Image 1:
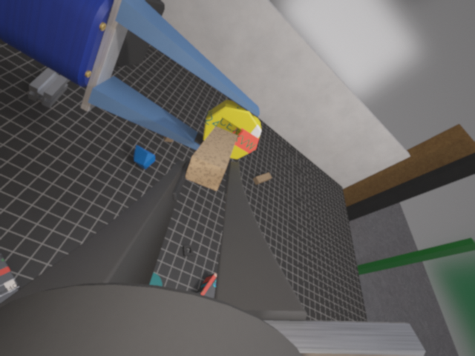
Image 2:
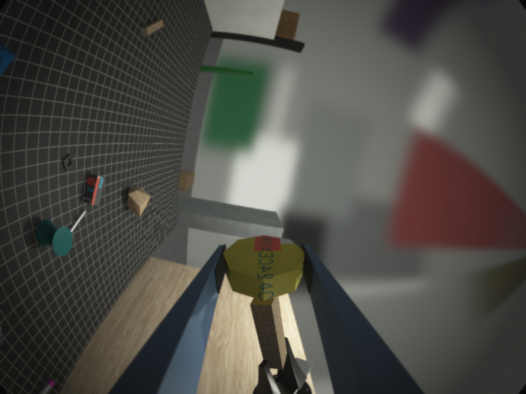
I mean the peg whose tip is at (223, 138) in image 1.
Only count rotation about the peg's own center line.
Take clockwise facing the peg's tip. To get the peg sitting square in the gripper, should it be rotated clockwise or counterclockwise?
clockwise
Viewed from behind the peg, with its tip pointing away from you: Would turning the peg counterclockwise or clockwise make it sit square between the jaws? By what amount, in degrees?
21 degrees counterclockwise
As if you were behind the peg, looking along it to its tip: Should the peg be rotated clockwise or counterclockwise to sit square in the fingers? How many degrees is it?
21 degrees counterclockwise
